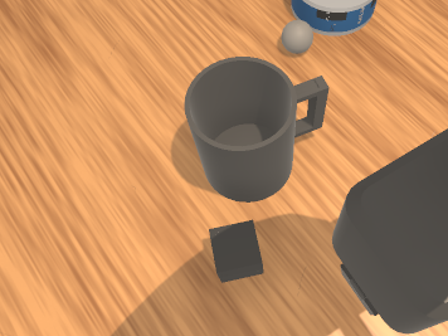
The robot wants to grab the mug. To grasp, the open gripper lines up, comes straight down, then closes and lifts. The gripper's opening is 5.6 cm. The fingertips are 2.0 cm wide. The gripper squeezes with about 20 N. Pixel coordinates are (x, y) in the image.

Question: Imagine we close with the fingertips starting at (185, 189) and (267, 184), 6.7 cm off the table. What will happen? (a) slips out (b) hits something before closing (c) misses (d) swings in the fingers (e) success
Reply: c
